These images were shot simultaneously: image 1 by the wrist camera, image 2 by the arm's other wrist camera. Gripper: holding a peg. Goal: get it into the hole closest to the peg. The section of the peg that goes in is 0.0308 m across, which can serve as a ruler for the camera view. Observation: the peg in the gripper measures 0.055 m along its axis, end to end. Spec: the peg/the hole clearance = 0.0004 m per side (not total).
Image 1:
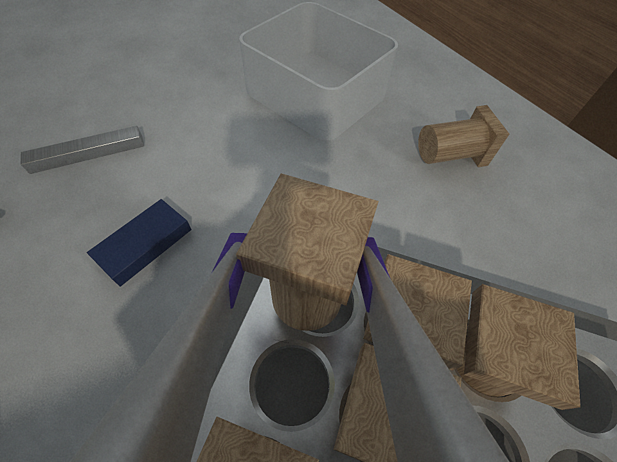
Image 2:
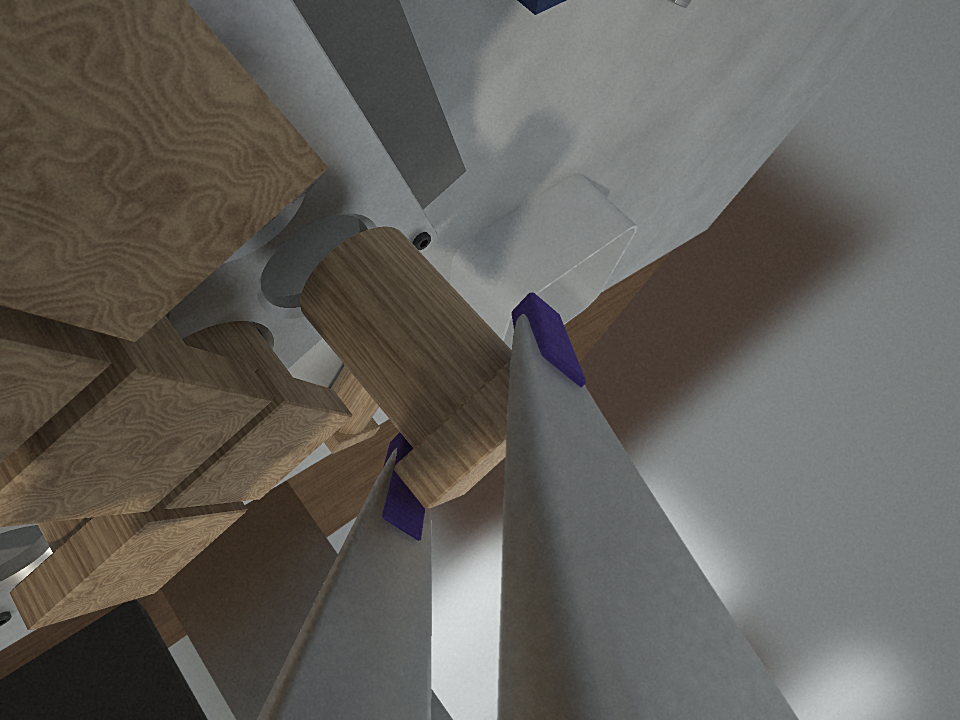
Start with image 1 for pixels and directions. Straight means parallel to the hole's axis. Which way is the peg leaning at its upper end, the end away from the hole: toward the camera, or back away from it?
Back away from it

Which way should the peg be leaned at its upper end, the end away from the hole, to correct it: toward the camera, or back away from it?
Toward the camera

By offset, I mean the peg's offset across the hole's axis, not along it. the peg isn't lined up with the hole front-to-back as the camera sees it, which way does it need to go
back, away from the camera

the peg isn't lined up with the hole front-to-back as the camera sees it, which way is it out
forward, toward the camera

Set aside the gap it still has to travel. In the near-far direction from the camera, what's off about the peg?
It's too near the camera.

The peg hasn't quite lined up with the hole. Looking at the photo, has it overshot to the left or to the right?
It has overshot to the left.
